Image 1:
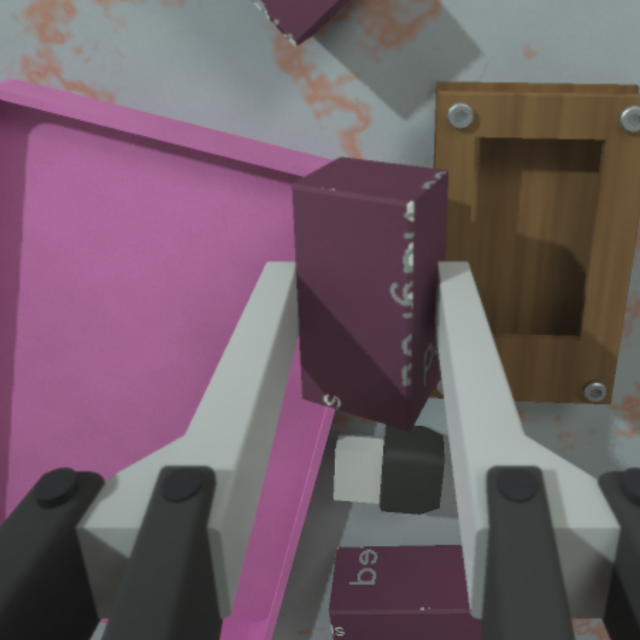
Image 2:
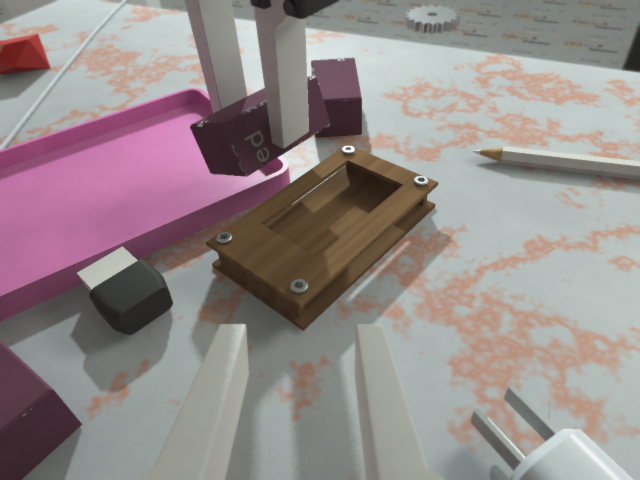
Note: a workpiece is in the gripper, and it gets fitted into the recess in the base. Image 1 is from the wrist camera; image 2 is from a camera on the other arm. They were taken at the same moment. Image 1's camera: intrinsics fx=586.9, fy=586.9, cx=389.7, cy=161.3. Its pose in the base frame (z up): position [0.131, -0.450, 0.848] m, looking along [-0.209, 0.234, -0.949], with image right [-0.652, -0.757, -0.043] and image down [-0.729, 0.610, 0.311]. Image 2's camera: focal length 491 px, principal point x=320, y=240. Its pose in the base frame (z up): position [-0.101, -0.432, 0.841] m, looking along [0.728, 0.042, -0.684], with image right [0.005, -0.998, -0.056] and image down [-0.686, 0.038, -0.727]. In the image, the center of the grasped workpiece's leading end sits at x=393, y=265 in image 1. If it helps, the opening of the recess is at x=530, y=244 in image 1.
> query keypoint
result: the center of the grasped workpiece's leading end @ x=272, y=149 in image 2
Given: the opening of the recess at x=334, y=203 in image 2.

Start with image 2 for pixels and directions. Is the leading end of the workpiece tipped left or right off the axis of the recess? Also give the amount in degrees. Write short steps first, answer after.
Leading end at x=272, y=149
20 mm back along its center line: x=256, y=105
If it were straight, that would be at x=266, y=108
The difference has a component of 11.0 px left
At about 2.4 px/mm, that's 11.0 / 2.4 = 4.6 mm
Its back end leans asin(4.6 / 20) = 13° that way, so its leading end points right
So: 13 degrees right
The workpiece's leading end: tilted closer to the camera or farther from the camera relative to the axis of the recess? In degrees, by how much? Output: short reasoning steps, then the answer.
If it were straight, the workpiece would be seen about 58° from end-on
It's seen about 75° from end-on
Its back end leans 75 - 58 = 17° farther from the camera, so its leading end points closer to the camera
So: 17 degrees closer
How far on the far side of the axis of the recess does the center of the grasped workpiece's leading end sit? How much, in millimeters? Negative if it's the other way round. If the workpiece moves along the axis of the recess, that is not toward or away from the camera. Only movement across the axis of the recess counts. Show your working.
Image 2: leading end at x=272, y=149, recess at x=334, y=203
Image 1: leading end at x=393, y=265, recess at x=530, y=244
Let g be the gap along the axis, d the offset away from image 2's camera, and s the offset to the right in image 2
s ≈ -24.2 mm
In image 2 it looks 24.9 mm out along the axis: 0.78 g + 0.63 d + 0.05 s = 24.9
In image 1 it looks -6.5 mm out along the axis: 0.47 g - 0.82 d - 0.32 s = -6.5
Solving: g = 13.3 mm, d = 25.0 mm
So: 25.0
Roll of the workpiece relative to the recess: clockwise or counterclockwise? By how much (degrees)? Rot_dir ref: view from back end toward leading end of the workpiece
1 degree counterclockwise
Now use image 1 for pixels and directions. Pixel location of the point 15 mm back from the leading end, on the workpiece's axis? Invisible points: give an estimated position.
x=366, y=294
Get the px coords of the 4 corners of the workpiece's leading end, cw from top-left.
x=345, y=159, x=446, y=172, x=439, y=367, x=349, y=344
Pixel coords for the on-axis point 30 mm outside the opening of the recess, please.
x=557, y=308
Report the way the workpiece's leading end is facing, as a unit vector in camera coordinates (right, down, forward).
[0.39, -0.27, 0.88]
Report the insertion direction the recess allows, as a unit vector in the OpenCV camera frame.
[0.04, -0.31, 0.95]
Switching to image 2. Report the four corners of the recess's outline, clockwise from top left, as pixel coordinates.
x=260, y=223, x=347, y=160, x=403, y=184, x=317, y=257
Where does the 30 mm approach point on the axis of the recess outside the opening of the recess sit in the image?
x=331, y=142
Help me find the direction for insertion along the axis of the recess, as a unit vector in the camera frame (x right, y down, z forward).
[0.06, 0.73, 0.68]
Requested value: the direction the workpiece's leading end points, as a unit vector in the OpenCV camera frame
[0.30, 0.84, 0.45]
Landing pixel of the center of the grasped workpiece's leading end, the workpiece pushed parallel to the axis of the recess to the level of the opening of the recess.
x=275, y=174
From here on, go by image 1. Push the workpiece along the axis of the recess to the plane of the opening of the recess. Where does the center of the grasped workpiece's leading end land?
x=395, y=241
